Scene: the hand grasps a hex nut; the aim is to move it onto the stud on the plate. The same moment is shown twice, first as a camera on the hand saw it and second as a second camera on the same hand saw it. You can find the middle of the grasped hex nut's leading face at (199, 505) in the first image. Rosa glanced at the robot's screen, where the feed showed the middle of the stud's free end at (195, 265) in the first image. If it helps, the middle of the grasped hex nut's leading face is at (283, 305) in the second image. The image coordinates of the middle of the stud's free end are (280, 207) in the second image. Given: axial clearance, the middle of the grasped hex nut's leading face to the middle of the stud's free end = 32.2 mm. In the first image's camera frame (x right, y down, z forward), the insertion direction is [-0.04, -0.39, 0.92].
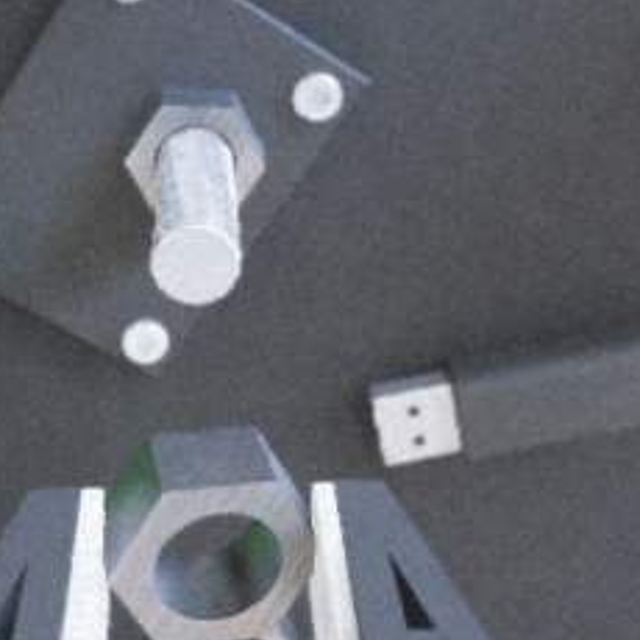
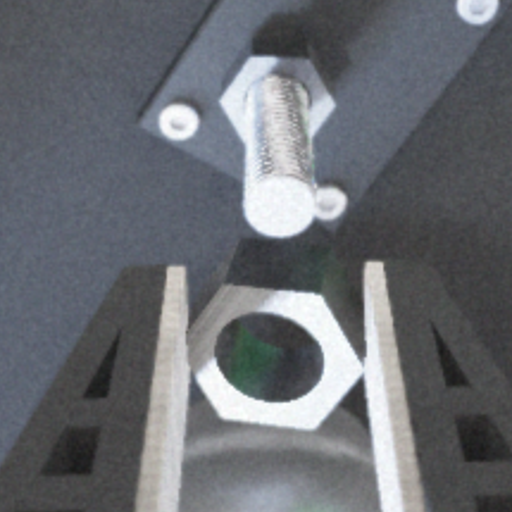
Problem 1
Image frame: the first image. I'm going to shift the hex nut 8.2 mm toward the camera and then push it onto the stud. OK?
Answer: No. Swing the hex nut's tail end 10.6° left, pivoting on its leading end. Then make that move, and guide it straight on.
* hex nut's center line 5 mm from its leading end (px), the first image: (210, 541)
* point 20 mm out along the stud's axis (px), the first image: (196, 356)
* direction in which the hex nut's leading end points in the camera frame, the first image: [-0.22, -0.40, 0.89]
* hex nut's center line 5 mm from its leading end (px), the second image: (275, 335)
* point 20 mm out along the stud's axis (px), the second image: (283, 298)
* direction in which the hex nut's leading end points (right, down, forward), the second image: [0.14, -0.38, 0.92]
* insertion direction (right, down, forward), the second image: [-0.04, -0.39, 0.92]
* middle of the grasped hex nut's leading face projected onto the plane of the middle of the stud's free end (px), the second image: (279, 153)
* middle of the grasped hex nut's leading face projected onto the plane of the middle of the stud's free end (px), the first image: (197, 332)
